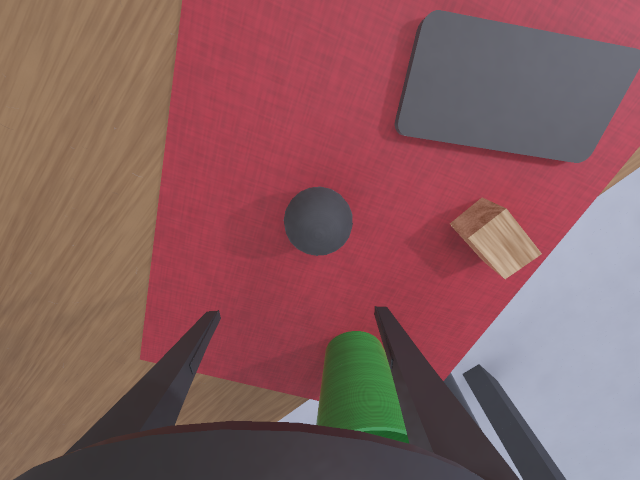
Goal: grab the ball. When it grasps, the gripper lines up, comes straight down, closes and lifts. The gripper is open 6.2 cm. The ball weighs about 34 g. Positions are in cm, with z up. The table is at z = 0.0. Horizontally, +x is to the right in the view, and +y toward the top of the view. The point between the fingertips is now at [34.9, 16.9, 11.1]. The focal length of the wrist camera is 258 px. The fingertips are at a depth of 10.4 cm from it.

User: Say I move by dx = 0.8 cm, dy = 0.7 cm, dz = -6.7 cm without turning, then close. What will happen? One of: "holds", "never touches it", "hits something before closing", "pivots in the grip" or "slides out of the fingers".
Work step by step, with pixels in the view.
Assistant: Open fingertips: [267, 233] and [366, 230]
Their height above the table: 4.5 cm
Way in: clear.
The fingers overlap it by 0.3 cm from their tips.
They meet a corner or a slope.
That's too steep for friction to hold.
Answer: slides out of the fingers
